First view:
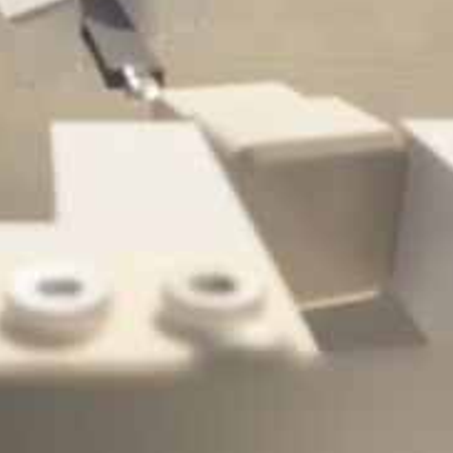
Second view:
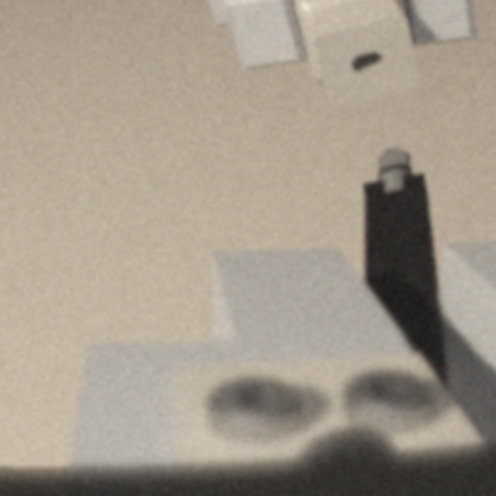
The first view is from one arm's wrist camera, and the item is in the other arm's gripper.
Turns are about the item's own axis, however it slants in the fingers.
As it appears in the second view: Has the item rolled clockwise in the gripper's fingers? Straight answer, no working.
No
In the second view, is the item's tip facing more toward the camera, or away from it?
Away
